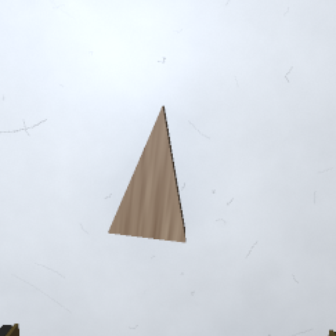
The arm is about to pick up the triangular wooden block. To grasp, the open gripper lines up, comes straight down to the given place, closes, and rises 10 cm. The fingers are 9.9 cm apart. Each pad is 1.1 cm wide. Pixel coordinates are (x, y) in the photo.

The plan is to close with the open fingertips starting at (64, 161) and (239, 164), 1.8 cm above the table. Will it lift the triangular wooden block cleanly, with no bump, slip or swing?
Yes
